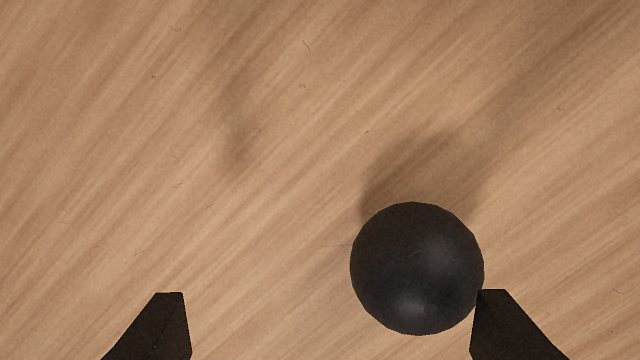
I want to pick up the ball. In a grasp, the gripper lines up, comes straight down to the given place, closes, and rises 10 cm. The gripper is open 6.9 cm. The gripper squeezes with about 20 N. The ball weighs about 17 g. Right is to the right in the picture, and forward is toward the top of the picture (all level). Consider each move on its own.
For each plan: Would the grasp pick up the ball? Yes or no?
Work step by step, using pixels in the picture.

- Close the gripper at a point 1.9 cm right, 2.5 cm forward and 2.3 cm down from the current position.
Open fingertips: [273, 194] and [527, 191]
Their height above the table: 2.0 cm
Way in: clear.
The fingers overlap it by 1.1 cm from their tips.
They only catch its edge, so the first finger pushes it aside.
Answer: No

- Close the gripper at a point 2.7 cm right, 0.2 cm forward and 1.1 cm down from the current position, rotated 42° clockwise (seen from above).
Open fingertips: [334, 212] and [514, 357]
Their height above the table: 3.2 cm
Way in: clear.
The fingers overlap it by 0.6 cm from their tips.
They meet a corner or a slope.
That's too steep for friction to hold.
Answer: No
